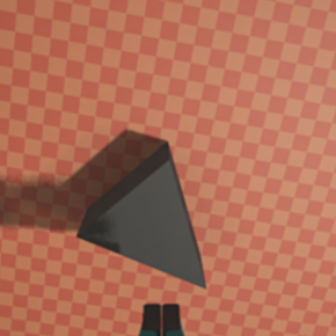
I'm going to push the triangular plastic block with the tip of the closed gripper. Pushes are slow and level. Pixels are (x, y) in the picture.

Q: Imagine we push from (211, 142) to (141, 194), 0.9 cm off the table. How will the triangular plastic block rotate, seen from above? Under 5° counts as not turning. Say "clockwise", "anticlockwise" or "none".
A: anticlockwise
